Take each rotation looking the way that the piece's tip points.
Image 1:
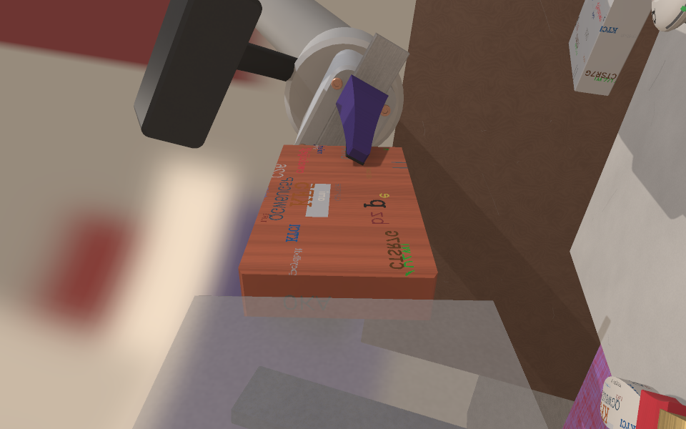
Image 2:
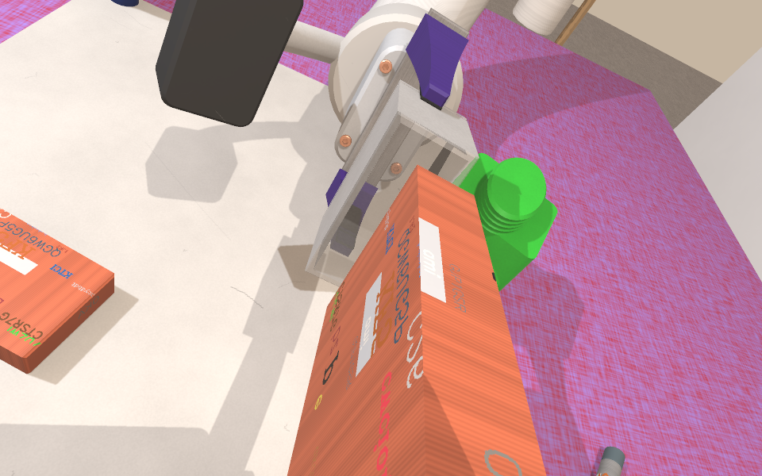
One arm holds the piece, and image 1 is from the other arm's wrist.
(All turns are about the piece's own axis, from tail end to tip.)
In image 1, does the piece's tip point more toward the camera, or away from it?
Toward
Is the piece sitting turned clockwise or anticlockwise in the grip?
Clockwise
